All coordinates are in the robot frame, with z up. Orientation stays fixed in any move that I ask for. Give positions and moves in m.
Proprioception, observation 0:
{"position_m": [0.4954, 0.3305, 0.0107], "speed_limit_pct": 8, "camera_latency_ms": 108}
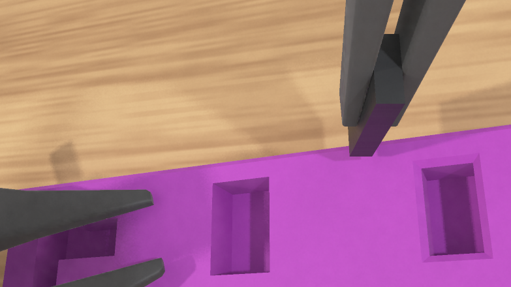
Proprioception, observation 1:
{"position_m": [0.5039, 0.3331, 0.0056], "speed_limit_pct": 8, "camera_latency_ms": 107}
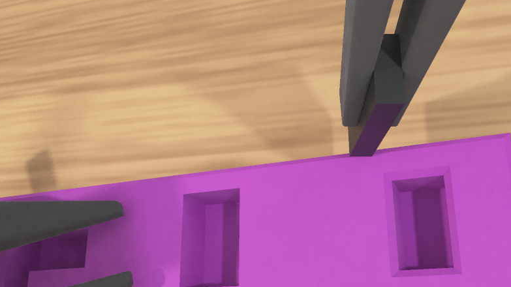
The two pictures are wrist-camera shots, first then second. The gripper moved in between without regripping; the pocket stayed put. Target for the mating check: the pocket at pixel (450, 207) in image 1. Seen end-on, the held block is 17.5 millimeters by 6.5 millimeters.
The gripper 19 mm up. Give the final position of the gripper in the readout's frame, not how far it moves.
[0.5039, 0.3331, 0.0246]
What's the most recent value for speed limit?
8%
